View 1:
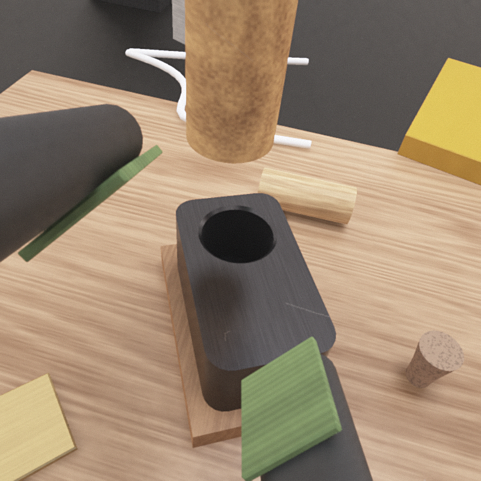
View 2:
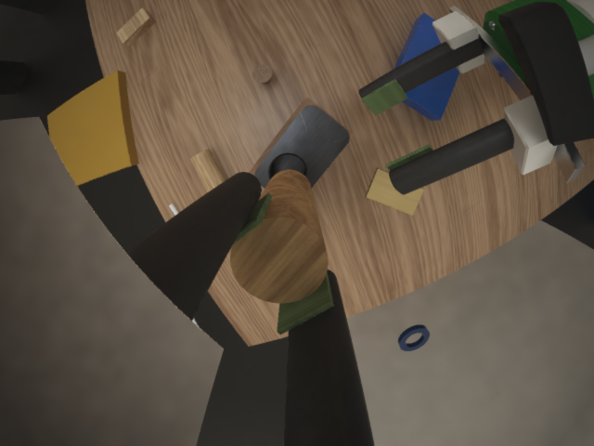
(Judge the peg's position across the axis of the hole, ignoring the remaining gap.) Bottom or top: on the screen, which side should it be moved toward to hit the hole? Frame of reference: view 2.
top

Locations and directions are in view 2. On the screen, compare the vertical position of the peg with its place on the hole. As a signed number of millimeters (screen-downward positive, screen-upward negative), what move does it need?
-5.9 mm

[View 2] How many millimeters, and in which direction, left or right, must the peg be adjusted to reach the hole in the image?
2.3 mm, left

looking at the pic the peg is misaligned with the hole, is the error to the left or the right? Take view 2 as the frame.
to the right

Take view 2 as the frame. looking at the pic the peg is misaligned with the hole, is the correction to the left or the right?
to the left
